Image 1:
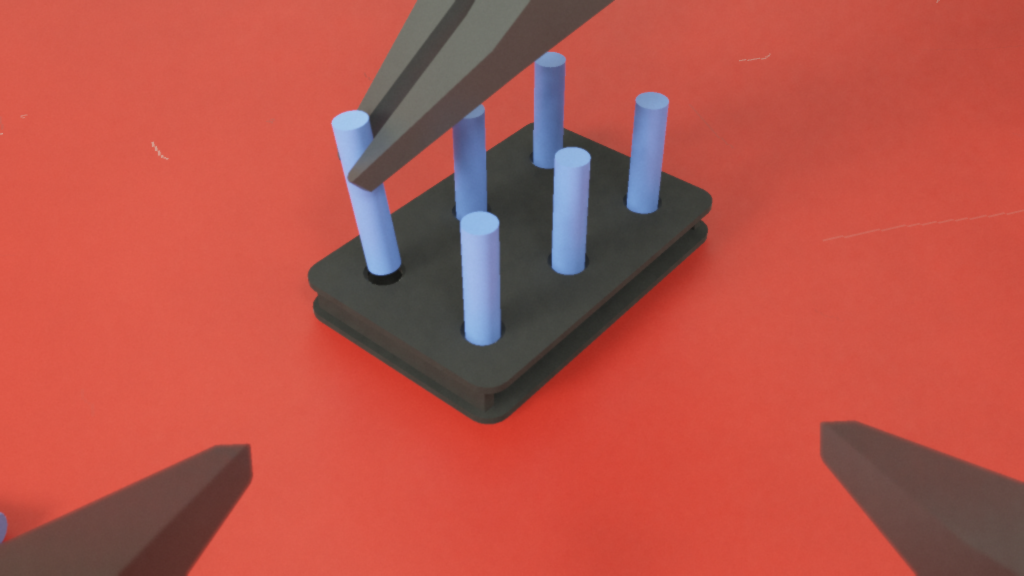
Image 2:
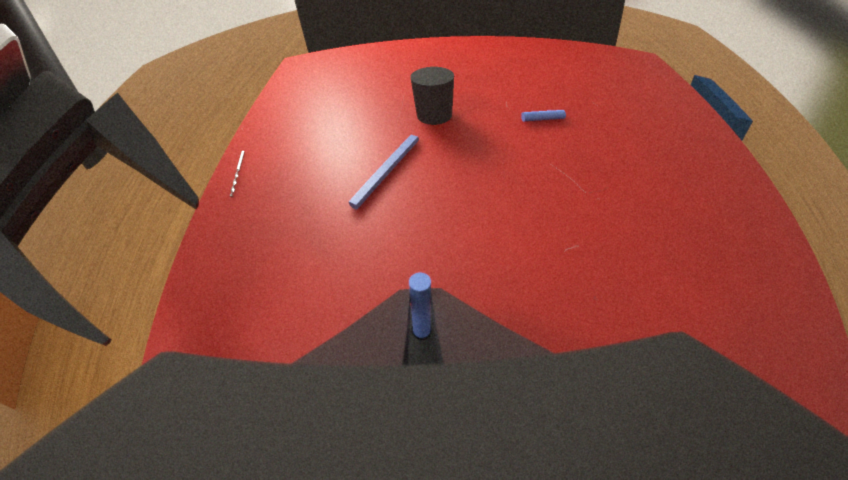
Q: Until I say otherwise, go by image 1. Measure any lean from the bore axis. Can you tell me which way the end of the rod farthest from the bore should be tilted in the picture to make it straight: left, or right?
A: Right
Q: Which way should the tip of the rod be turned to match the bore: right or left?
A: Left
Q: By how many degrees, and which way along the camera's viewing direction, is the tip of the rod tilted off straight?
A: 2° toward the camera
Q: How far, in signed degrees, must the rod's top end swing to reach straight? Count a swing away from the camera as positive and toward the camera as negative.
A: -2°
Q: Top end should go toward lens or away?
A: toward
